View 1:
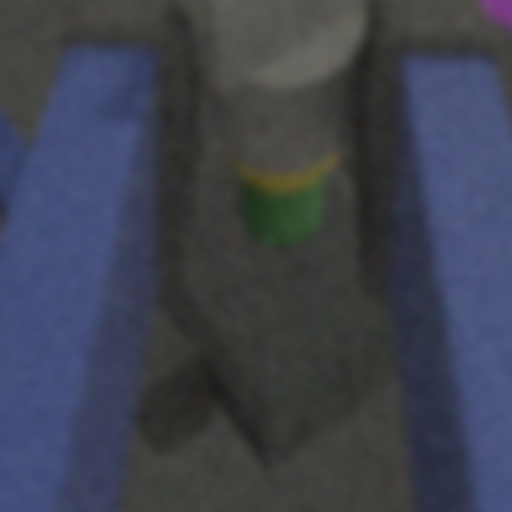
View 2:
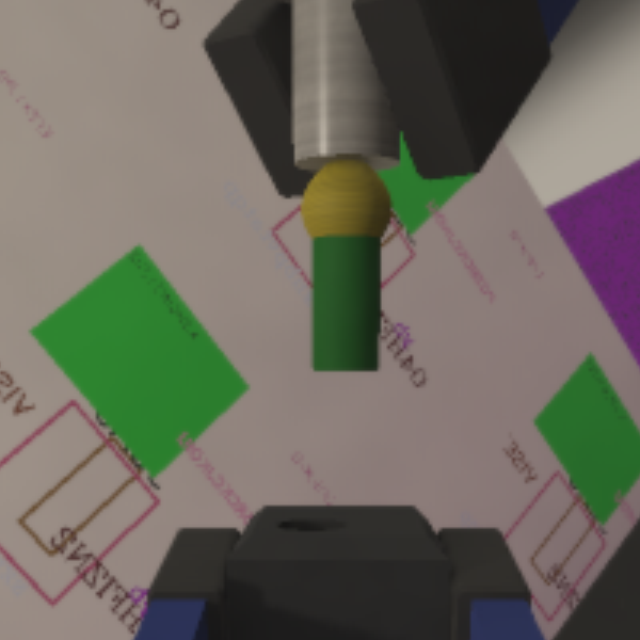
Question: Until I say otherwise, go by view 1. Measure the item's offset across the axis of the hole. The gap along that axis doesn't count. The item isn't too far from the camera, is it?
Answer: No, it isn't.

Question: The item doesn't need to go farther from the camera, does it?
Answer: Yes, it does.

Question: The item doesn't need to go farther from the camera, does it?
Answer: Yes, it does.
